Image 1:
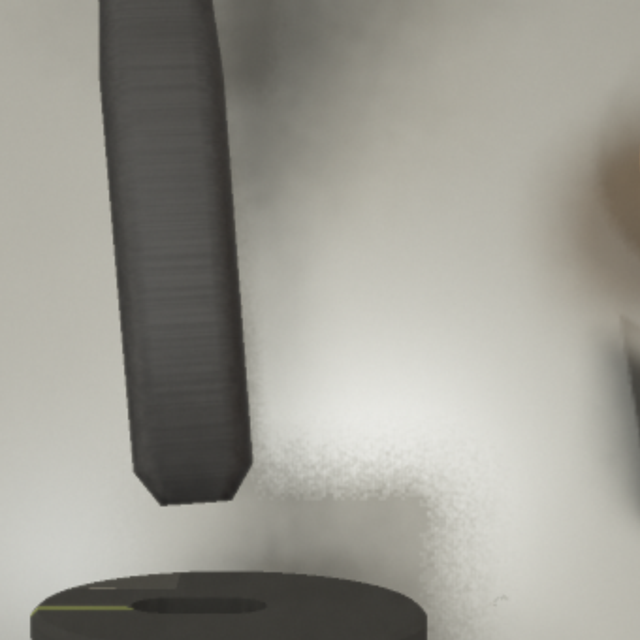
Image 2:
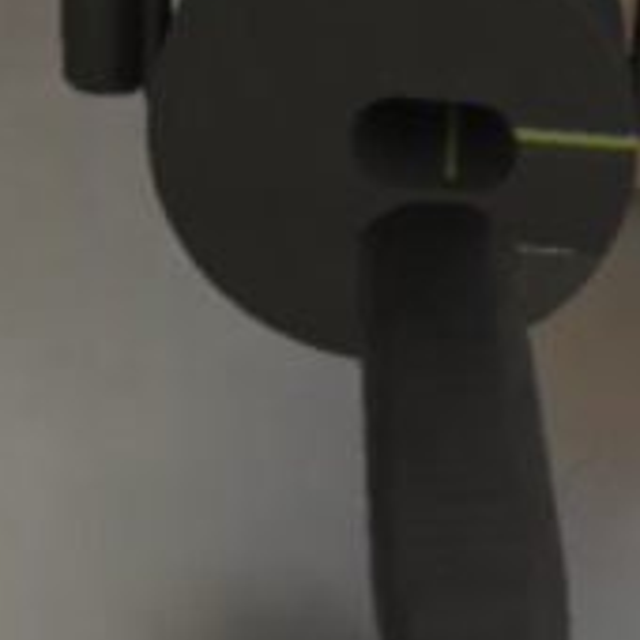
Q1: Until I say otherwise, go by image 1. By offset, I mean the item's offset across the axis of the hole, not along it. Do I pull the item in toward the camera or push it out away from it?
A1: Pull it in toward the camera, 2 mm.
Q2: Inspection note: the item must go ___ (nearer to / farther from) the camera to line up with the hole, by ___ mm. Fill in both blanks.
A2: Nearer to, 2 mm
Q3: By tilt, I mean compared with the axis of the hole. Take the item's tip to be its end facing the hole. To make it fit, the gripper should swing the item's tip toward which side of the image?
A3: Left
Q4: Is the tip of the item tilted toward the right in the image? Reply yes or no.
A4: yes
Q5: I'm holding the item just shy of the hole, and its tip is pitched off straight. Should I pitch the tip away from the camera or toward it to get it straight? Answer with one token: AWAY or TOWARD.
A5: AWAY
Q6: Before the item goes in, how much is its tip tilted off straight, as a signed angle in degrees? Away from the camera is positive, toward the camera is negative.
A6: -4.5°
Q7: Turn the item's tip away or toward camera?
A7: away
